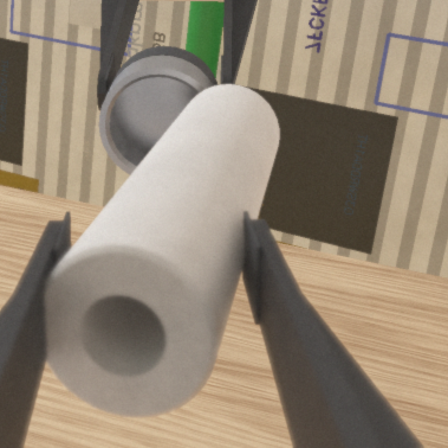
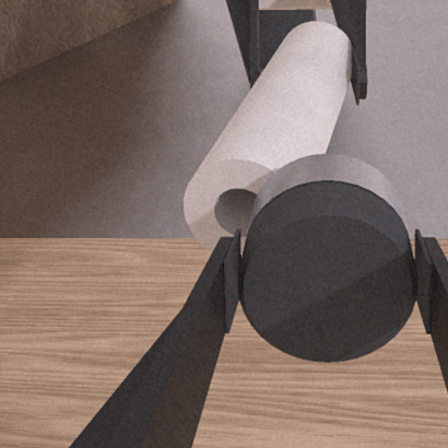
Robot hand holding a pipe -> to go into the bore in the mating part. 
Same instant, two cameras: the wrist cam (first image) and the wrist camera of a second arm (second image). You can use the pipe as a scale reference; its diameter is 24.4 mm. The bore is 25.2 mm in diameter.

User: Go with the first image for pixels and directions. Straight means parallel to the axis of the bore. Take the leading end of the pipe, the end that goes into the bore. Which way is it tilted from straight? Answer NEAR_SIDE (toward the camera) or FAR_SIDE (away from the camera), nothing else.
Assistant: FAR_SIDE

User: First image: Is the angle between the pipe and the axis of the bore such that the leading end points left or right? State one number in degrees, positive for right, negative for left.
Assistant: 9

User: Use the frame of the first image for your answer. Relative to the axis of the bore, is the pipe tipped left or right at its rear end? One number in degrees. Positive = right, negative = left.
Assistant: -9

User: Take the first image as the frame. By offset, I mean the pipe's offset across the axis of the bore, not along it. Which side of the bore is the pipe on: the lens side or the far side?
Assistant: the lens side

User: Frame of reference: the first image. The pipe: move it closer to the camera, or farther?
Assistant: Farther

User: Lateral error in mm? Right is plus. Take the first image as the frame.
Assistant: 17.4 mm
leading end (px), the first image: (229, 133)
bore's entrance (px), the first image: (159, 126)
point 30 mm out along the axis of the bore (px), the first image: (148, 172)
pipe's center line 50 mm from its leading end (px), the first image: (192, 203)
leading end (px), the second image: (241, 213)
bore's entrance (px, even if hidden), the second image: (327, 225)
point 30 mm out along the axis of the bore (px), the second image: (327, 166)
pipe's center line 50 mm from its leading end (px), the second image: (288, 117)
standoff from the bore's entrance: 4.6 mm
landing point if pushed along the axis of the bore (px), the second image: (238, 223)
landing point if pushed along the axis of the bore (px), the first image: (229, 127)
